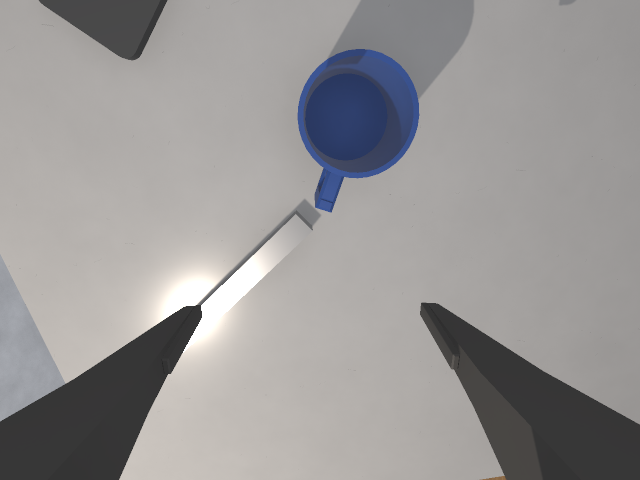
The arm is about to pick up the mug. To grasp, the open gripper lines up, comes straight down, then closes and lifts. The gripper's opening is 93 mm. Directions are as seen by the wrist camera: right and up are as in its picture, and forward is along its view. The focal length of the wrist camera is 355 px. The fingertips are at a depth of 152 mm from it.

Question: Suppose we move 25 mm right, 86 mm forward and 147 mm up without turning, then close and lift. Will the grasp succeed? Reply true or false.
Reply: false

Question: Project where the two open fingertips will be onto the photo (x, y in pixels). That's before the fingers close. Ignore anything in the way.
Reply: (282, 64) and (421, 65)

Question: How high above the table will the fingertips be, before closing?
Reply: 47 mm

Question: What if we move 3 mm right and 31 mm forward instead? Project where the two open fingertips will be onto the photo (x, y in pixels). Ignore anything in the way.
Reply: (227, 298) and (408, 296)

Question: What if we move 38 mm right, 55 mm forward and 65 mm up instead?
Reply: (298, 178) and (457, 178)
